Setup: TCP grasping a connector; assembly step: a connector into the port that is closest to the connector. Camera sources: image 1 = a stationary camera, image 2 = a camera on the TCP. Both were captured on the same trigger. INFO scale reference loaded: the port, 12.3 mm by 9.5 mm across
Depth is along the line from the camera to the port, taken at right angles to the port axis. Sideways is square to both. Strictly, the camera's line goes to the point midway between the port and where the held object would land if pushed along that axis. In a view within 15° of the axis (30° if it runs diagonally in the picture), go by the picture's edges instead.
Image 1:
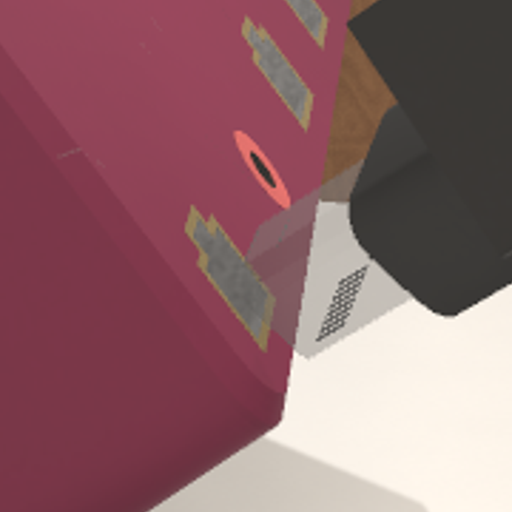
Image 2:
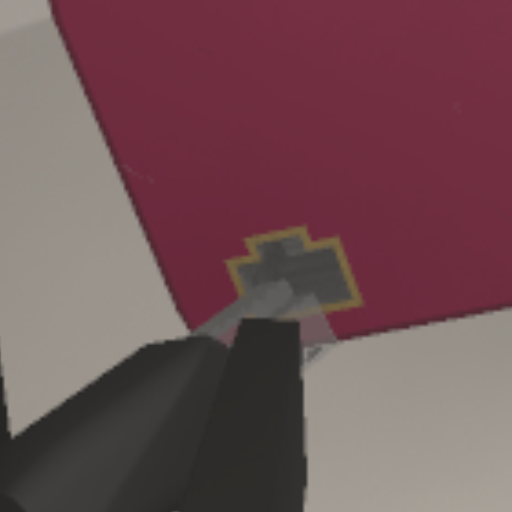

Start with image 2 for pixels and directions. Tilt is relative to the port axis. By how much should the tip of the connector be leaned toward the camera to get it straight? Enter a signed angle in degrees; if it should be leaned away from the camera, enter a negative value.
-16°
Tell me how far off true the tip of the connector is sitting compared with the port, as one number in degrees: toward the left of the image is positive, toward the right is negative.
-23°
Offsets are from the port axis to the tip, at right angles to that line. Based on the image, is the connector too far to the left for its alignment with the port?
No
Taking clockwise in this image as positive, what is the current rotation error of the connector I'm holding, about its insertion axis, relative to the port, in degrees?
-11°
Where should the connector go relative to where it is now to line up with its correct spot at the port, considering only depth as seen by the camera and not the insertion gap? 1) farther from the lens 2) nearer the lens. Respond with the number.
2
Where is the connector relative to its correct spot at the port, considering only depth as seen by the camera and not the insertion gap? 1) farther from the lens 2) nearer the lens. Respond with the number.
1
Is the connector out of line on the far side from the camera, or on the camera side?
On the far side from the camera, 3 mm.
